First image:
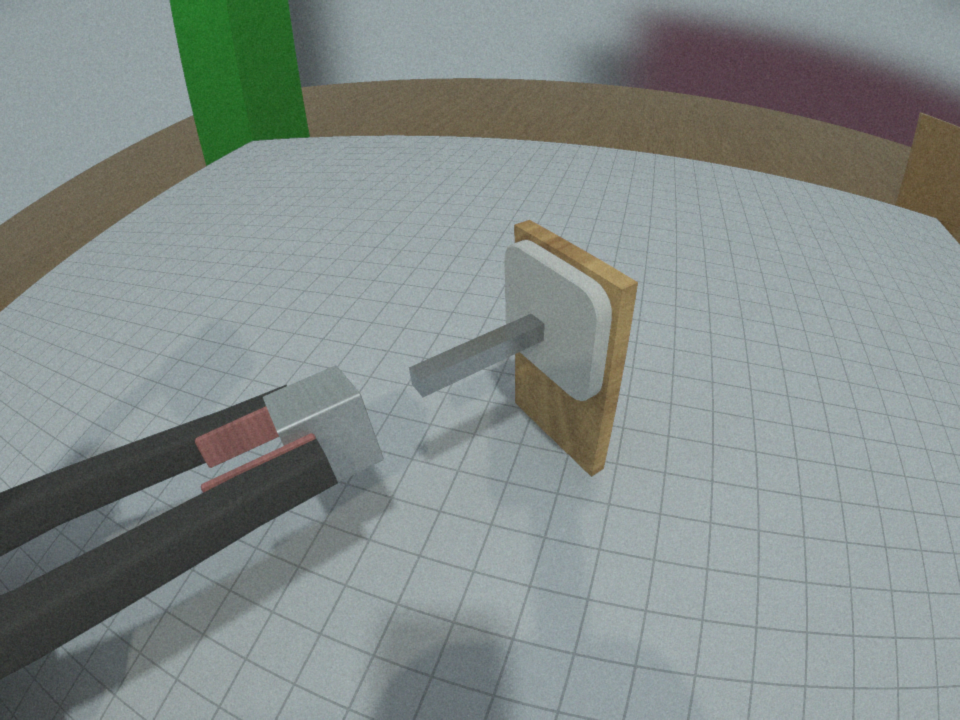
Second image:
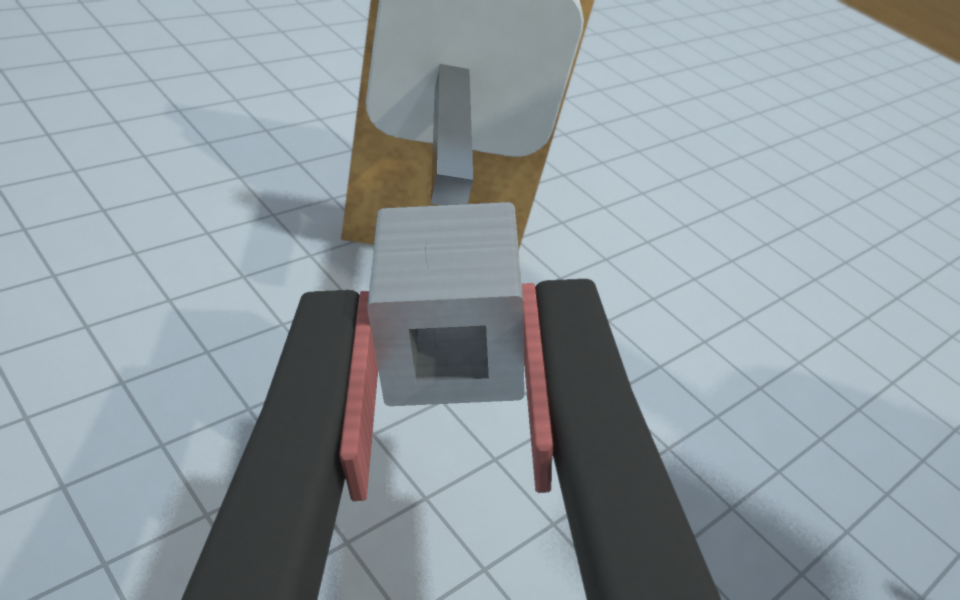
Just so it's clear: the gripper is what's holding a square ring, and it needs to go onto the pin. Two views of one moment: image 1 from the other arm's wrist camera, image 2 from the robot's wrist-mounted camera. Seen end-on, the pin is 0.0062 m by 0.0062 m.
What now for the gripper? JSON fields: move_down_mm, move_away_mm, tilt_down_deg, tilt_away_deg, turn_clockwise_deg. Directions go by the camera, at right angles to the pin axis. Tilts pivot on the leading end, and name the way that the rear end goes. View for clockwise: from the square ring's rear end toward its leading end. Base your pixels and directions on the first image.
{"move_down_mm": -0.6, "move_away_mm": -0.7, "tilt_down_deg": 0, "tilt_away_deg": 0, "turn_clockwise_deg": 14}
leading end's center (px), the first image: (359, 411)
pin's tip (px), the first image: (415, 382)
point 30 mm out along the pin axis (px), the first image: (310, 430)
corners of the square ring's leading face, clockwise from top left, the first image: (335, 363), (360, 393), (385, 461), (358, 426)
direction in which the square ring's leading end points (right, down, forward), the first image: [0.83, -0.39, 0.39]
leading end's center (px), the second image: (450, 257)
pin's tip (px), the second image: (451, 191)
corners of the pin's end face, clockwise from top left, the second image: (436, 173), (473, 179), (466, 209), (430, 203)
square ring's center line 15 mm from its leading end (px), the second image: (449, 324)
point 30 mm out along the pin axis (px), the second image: (451, 311)
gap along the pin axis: 16.5 mm
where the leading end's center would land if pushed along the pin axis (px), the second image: (450, 196)
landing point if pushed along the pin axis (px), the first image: (416, 385)
